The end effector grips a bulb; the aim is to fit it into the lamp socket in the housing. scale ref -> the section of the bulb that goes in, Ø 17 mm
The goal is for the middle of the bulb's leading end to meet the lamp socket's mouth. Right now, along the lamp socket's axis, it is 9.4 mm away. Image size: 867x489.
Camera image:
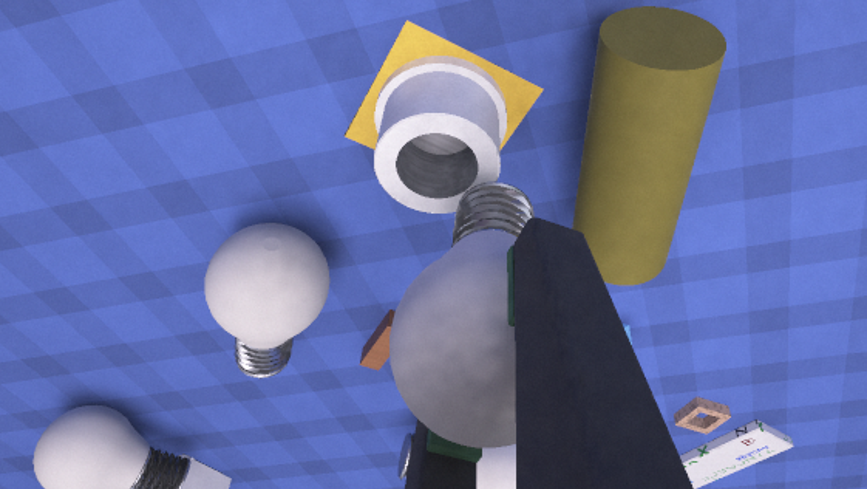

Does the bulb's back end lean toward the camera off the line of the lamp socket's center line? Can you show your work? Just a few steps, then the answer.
If it were straight, the bulb would be seen about 41° from end-on
It's seen about 37° from end-on
Its back end leans 41 - 37 = 4° toward the camera, so its leading end points away from the camera
Final answer: yes
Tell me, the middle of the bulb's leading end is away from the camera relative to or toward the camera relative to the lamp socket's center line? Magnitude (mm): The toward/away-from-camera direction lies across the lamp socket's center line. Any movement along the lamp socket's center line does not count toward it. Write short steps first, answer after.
Leading end at [495, 211], lamp socket at [437, 167]
Gap along the axis ≈ 9.4 mm
Pushed straight in, it lands at [494, 184]
Its miss has a component of 15.3 px away from the camera
Scale that way ≈ 3.52 px/mm
Offset = 15.3 / 3.52 = 4.3 mm
Final answer: away, 4.3 mm
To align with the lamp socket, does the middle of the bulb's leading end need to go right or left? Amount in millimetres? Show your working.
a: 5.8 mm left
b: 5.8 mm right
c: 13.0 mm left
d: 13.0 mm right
Leading end at [495, 211], lamp socket at [437, 167]
Gap along the axis ≈ 9.4 mm
Pushed straight in, it lands at [494, 184]
Its miss has a component of 58.1 px right
Scale that way ≈ 4.47 px/mm
Offset = 58.1 / 4.47 = 13.0 mm
Final answer: c
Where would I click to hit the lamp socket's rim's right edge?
[478, 168]
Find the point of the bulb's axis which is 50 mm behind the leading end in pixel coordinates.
[483, 408]
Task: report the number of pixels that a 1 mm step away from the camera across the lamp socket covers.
3.6
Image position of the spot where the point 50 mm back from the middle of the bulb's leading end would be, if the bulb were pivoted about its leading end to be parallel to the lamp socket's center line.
[499, 422]
